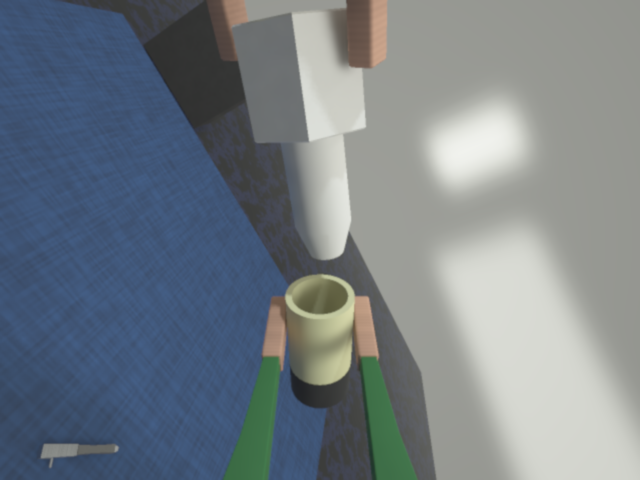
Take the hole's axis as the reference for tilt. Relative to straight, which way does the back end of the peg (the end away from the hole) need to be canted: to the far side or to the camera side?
Camera side

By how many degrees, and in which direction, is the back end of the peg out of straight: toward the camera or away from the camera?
3°, away from the camera

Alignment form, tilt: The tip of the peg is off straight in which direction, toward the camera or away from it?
The tip is off straight by 3° toward the camera.

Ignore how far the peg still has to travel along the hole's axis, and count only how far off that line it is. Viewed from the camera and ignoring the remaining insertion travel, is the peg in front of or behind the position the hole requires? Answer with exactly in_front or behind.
behind

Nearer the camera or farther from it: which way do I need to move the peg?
Nearer the camera.

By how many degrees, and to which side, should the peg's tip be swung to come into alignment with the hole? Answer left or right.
7 degrees, left

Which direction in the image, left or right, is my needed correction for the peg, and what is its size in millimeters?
Left, 3 mm

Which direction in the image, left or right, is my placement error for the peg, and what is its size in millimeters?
Right, 3 mm

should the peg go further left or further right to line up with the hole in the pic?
further left
